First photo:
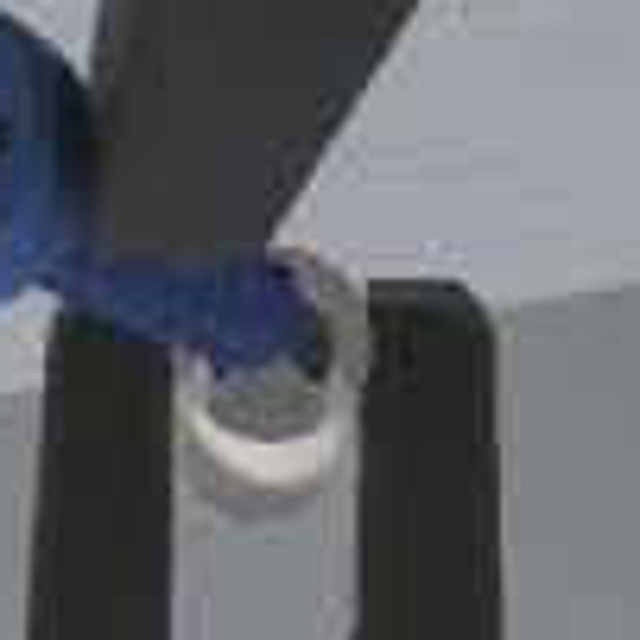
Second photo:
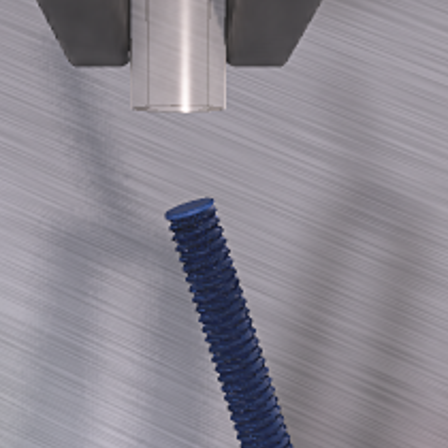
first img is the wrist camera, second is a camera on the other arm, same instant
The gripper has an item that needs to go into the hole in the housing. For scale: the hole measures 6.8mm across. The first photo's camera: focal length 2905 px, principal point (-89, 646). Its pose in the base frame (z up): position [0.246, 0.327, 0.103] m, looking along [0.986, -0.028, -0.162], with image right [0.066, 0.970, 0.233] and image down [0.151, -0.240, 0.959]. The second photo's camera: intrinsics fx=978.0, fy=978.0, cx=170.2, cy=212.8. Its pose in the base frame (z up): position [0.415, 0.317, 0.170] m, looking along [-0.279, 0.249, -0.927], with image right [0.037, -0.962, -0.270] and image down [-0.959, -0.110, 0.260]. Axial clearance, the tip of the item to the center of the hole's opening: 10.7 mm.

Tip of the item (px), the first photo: (250, 315)
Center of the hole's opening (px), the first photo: (271, 343)
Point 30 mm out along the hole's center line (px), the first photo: (283, 234)
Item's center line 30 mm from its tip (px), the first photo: (23, 199)
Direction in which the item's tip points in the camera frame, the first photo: [0.41, 0.05, 0.91]
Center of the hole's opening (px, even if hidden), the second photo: (178, 108)
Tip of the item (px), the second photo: (188, 205)
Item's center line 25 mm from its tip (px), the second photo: (254, 409)
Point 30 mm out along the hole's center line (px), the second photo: (177, 370)
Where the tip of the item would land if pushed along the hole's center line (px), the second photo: (188, 108)
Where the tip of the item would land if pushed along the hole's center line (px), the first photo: (248, 348)
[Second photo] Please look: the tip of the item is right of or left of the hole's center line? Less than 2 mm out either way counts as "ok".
ok
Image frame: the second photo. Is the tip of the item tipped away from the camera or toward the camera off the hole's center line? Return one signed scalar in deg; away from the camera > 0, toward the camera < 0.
0
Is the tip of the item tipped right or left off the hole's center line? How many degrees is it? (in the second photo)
Left, 18°
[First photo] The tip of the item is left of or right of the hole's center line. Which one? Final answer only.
Left
